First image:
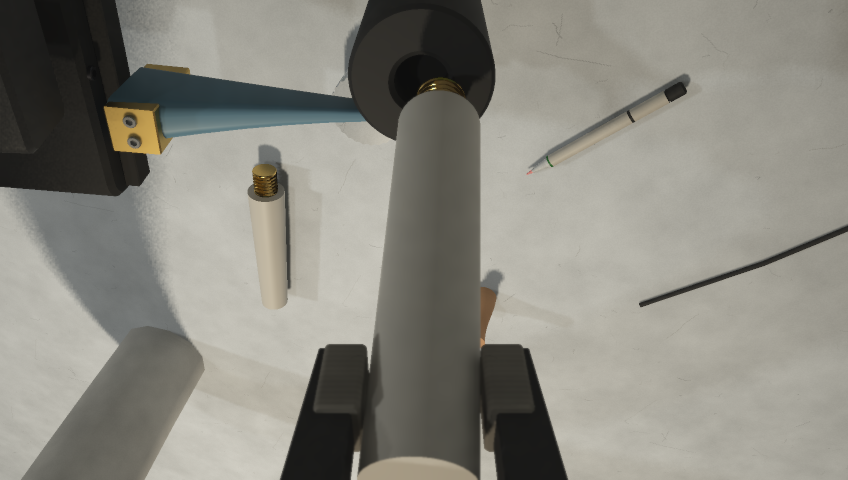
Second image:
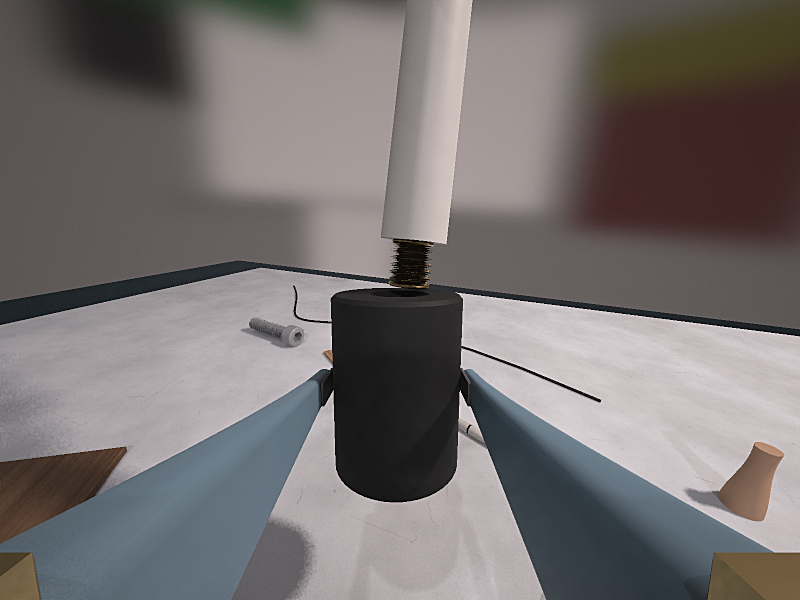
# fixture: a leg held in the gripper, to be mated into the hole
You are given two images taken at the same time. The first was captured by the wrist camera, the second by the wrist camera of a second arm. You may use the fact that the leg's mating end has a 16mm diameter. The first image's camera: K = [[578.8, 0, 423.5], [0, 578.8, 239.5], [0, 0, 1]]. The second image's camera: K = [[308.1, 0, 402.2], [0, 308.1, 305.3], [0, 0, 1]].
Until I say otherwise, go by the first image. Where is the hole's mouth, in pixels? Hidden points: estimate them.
(421, 84)

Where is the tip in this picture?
(440, 98)

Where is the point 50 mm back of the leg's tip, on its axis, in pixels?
(435, 198)

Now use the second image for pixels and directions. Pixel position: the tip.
(408, 286)

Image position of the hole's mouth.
(399, 293)

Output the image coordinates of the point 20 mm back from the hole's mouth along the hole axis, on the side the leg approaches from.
(399, 236)

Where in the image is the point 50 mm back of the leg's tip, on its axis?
(423, 144)

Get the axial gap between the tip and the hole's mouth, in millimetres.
2.0 mm

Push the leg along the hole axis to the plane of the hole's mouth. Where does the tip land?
(408, 291)

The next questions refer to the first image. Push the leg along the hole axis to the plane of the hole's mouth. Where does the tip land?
(440, 96)

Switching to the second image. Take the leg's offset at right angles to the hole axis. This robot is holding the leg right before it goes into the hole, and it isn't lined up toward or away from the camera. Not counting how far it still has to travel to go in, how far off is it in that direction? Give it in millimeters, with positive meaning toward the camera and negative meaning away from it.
-6.5 mm

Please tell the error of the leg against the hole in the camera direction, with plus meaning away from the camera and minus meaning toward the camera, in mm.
+6.5 mm

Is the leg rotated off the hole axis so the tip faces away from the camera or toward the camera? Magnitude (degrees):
Away, 1°

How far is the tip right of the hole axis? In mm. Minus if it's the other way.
3.3

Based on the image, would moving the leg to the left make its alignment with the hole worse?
No

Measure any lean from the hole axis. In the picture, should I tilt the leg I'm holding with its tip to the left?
No

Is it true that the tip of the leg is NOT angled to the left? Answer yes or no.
no

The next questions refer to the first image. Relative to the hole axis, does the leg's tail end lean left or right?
Left
